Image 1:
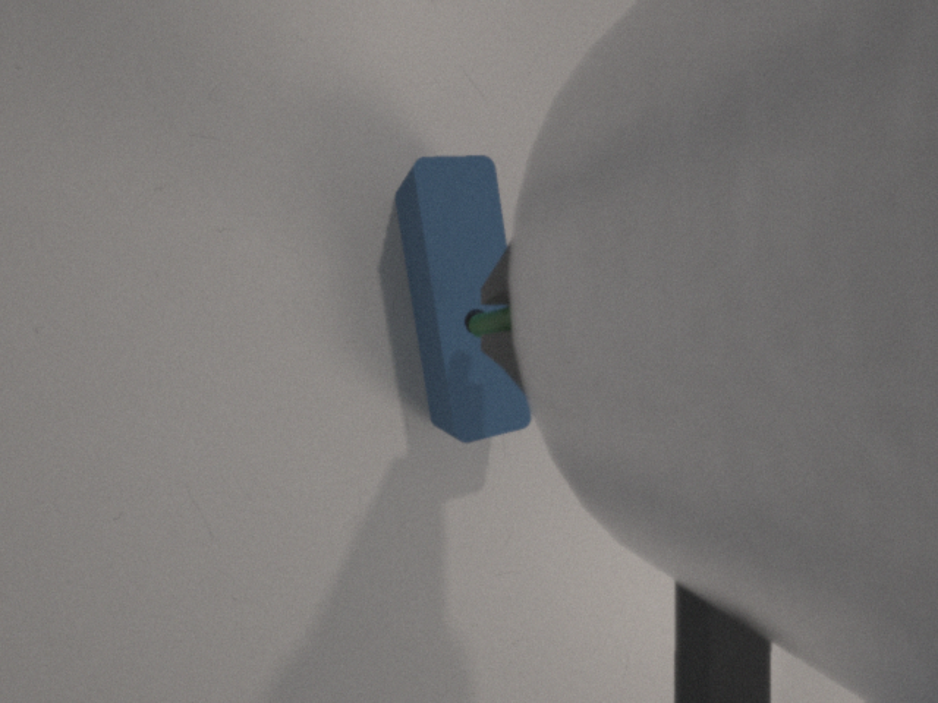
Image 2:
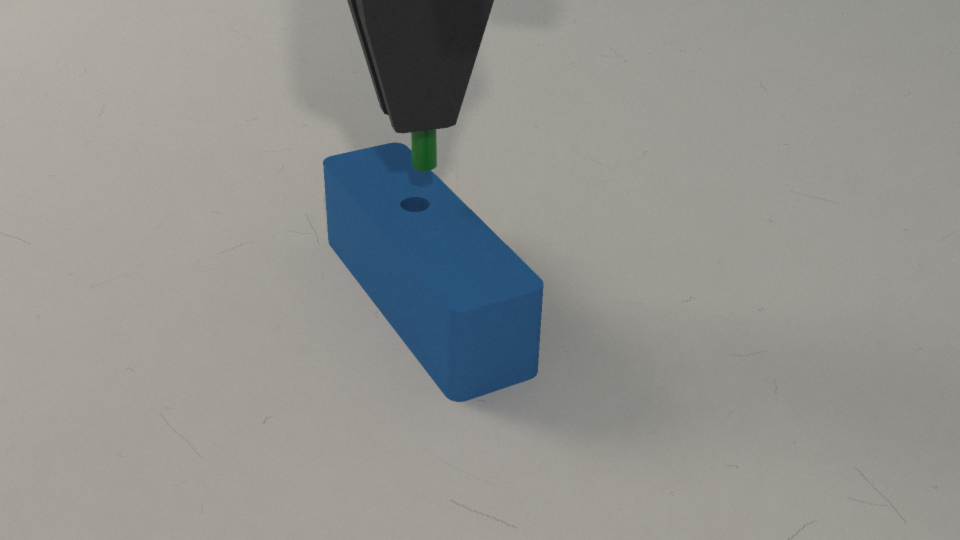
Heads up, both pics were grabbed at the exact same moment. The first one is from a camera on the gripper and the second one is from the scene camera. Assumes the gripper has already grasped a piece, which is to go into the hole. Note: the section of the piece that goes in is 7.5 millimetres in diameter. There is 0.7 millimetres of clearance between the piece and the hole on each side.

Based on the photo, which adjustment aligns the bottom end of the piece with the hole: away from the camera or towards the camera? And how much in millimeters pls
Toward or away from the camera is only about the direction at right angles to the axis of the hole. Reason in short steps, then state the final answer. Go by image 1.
Image 1: tip at (480, 326), hole at (477, 321)
Image 2: tip at (424, 164), hole at (415, 204)
Let g be the gap along the axis, d the offset away from image 1's camera, and s the offset downward in image 1
s ≈ 1.4 mm
In image 1 it looks 0.8 mm out along the axis: 0.37 g + 0.93 d - 0.01 s = 0.8
In image 2 it looks 11.9 mm out along the axis: 0.86 g - 0.19 d + 0.47 s = 11.9
Solving: g = 12.2 mm, d = -4.0 mm
Final answer: 4.0 mm away
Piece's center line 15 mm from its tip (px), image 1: (501, 321)
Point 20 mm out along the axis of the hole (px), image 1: (501, 318)
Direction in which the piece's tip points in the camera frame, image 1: [-0.37, 0.03, 0.93]
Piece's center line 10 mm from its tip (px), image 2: (423, 135)
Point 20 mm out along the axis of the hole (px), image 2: (414, 145)
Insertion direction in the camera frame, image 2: [-0.02, 0.83, 0.56]
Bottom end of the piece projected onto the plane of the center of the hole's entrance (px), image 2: (424, 199)
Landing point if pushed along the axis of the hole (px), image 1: (466, 327)
